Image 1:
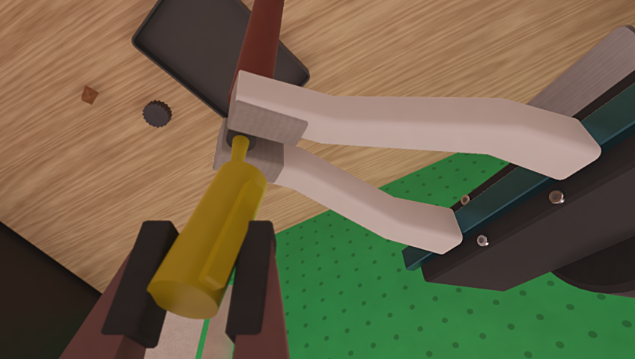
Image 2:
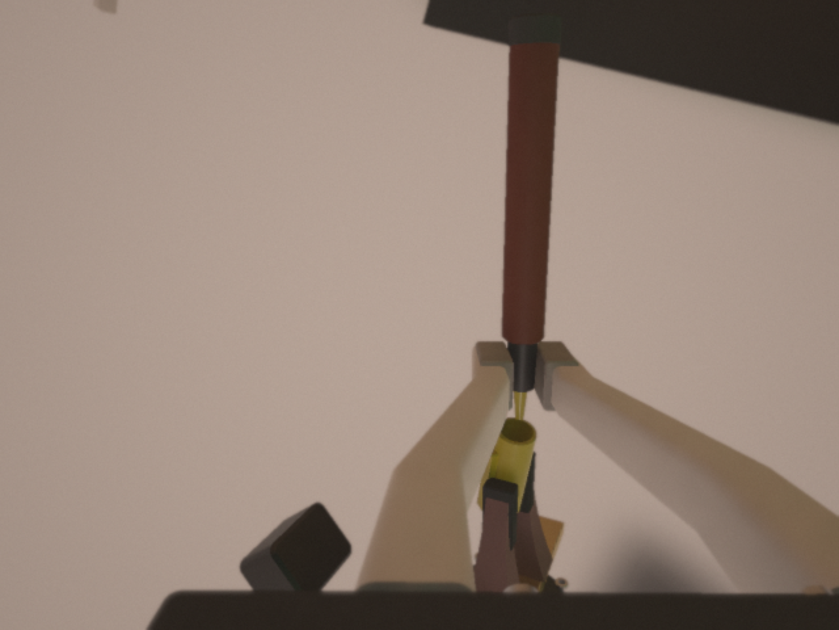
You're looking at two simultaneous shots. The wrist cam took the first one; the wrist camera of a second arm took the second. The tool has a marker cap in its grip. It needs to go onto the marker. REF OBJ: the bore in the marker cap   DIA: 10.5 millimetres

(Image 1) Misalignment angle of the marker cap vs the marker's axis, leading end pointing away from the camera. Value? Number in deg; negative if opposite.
7
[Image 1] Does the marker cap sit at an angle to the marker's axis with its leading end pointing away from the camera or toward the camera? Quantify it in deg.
7 degrees away
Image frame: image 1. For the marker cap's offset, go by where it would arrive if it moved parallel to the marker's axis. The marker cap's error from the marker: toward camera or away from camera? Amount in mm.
Toward camera, 1 mm.
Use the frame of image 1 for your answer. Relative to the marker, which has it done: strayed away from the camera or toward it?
toward
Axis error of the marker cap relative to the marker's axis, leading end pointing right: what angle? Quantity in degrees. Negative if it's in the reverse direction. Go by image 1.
11
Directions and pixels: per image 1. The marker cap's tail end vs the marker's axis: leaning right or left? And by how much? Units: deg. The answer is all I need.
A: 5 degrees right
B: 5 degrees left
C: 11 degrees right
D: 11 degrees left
D
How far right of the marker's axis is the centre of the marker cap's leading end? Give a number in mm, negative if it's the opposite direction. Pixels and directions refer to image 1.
2
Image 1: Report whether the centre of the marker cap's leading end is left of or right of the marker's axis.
Right
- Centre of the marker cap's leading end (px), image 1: [242, 180]
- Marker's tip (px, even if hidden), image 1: [235, 170]
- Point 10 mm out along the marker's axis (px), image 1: [228, 202]
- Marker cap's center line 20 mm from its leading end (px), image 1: [211, 243]
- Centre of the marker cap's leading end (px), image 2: [516, 430]
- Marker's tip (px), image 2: [519, 417]
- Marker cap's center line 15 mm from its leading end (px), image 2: [509, 465]
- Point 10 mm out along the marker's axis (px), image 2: [518, 445]
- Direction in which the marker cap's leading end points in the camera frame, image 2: [0.08, -0.86, -0.51]
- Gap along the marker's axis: 3 mm
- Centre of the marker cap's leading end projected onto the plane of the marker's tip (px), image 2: [516, 421]
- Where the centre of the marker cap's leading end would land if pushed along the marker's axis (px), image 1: [244, 170]
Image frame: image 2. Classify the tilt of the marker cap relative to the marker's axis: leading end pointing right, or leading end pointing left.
Right
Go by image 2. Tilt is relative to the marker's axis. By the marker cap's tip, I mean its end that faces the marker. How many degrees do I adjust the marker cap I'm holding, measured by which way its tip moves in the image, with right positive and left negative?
-7°
